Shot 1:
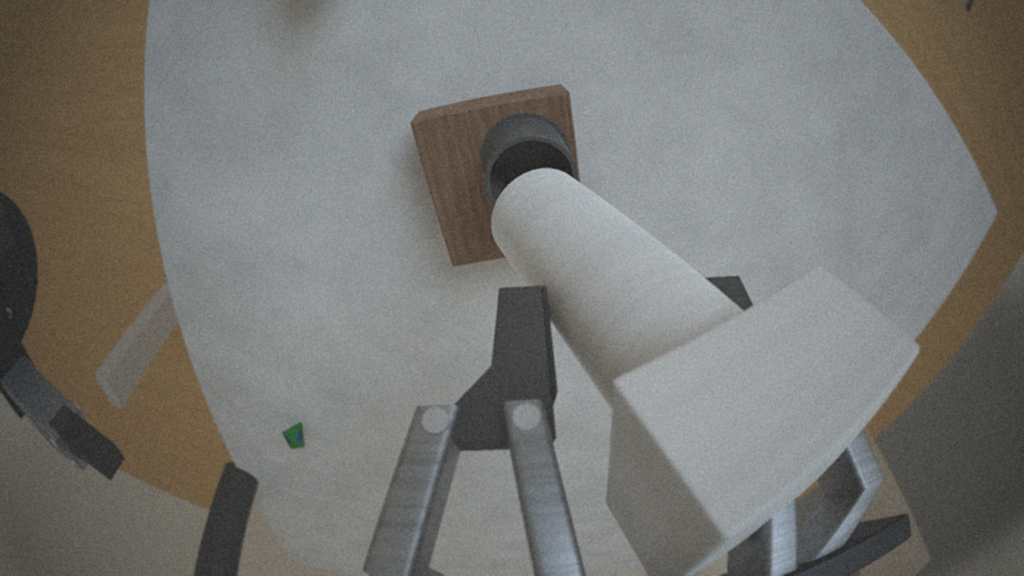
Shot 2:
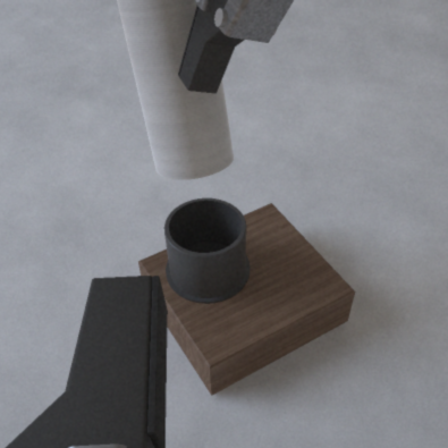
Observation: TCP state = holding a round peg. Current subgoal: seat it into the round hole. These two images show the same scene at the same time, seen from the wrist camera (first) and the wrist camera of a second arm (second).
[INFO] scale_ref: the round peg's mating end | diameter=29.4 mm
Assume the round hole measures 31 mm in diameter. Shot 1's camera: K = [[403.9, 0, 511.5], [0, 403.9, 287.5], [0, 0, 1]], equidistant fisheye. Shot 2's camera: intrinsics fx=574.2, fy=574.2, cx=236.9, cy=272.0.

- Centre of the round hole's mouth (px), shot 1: [531, 180]
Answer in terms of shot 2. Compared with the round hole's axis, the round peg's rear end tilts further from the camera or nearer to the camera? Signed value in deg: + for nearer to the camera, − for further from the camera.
-17
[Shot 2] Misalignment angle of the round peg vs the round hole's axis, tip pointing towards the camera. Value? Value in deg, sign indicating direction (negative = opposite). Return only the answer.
17
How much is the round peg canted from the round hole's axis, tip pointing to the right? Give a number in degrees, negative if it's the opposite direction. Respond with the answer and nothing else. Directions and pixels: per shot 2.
6
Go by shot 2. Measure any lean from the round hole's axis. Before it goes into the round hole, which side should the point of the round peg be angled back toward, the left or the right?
It should be angled back toward the left.
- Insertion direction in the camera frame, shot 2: [0.00, 0.64, 0.77]
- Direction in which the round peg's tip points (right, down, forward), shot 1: [-0.35, -0.55, 0.76]
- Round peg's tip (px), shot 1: [539, 216]
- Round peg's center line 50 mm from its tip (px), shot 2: [168, 20]
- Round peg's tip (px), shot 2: [194, 162]
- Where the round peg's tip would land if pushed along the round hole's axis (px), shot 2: [199, 228]
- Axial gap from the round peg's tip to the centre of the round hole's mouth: 35.4 mm
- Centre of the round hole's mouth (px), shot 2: [205, 225]
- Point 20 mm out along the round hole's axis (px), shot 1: [537, 203]
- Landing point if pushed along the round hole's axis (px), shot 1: [529, 173]
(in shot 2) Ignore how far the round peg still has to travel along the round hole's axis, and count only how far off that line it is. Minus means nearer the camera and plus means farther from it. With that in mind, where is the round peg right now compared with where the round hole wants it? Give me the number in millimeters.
-1.5 mm
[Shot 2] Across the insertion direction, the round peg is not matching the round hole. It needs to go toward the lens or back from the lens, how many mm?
Back from the lens, 1.5 mm.
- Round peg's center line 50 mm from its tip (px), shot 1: [641, 322]
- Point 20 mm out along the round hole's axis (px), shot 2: [203, 190]
